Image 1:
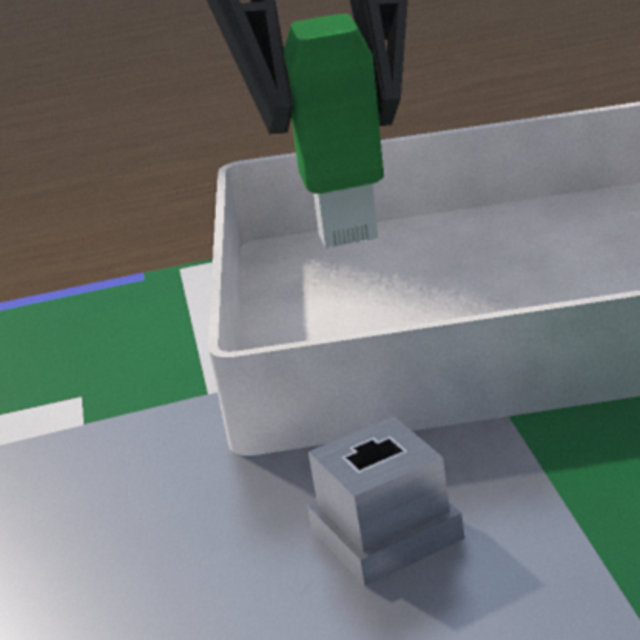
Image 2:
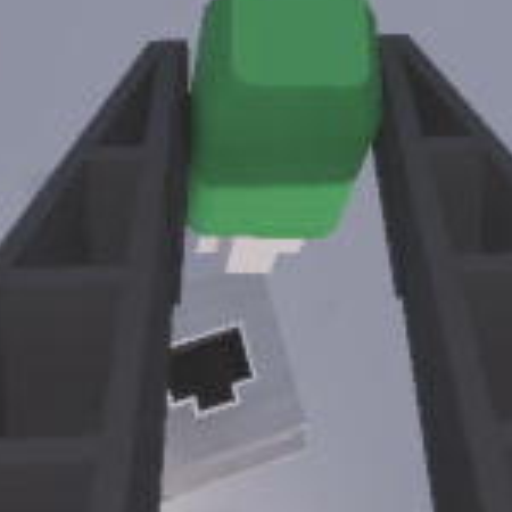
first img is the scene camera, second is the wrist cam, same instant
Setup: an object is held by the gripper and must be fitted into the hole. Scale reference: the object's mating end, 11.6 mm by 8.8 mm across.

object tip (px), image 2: x=246, y=223
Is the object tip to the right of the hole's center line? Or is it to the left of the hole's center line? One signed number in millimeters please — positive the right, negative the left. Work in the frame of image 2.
-1.2
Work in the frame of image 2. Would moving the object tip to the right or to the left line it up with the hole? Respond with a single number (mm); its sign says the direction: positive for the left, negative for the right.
-1.2
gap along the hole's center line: 59.6 mm
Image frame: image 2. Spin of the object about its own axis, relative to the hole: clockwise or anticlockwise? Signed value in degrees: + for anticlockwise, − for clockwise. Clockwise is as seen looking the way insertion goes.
-16.3
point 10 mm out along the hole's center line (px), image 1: x=369, y=419
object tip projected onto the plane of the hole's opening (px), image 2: x=199, y=328
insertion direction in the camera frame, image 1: [0.12, 0.88, 0.46]
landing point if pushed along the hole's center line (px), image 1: x=383, y=464
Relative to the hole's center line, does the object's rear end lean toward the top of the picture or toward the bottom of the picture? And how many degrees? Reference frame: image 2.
up, 5.1 deg
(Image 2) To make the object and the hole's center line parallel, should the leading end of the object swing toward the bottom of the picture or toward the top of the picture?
up
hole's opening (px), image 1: x=374, y=454
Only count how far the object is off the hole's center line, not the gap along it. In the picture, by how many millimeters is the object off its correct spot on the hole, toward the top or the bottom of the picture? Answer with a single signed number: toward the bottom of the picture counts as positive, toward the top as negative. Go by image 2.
-4.8 mm
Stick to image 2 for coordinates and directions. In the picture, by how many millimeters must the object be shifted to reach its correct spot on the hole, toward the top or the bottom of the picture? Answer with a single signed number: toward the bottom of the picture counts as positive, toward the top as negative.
+4.8 mm
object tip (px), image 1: x=348, y=236
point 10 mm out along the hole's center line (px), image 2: x=213, y=351
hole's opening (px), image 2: x=206, y=363
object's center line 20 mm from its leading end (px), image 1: x=338, y=153
